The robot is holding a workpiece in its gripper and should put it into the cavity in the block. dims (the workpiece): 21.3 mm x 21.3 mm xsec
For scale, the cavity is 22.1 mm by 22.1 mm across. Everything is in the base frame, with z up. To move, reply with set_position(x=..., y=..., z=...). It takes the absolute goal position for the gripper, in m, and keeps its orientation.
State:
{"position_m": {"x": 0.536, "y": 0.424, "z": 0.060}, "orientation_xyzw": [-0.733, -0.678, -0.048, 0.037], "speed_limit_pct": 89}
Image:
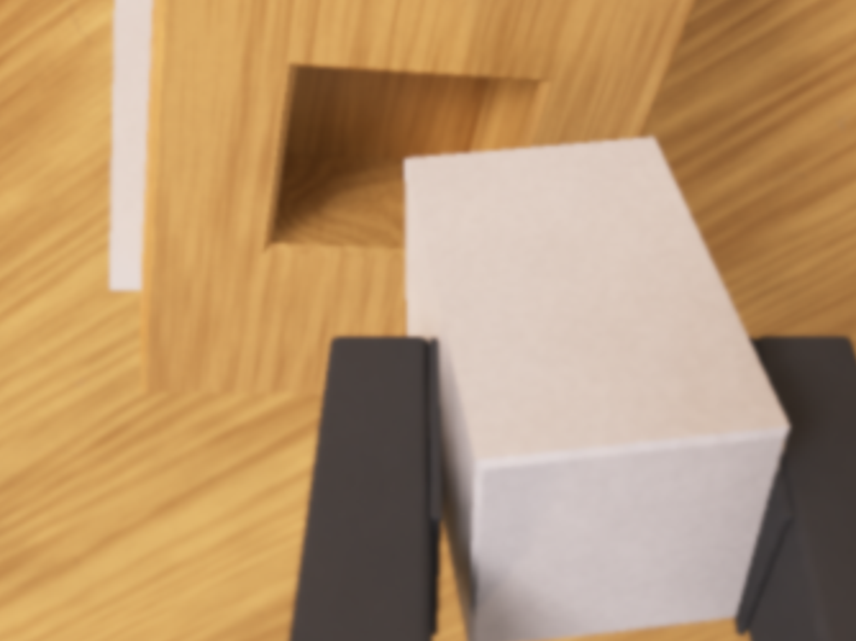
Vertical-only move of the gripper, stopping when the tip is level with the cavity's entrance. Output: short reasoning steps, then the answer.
Now at {"x": 0.536, "y": 0.424, "z": 0.060}
Move by {"x": 0.000, "y": 0.000, "z": -0.011}
x: 0.536 + 0.000 = 0.536
y: 0.424 + 0.000 = 0.424
z: 0.060 - 0.011 = 0.049
Answer: set_position(x=0.536, y=0.424, z=0.049)
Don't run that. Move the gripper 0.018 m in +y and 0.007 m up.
set_position(x=0.536, y=0.442, z=0.067)
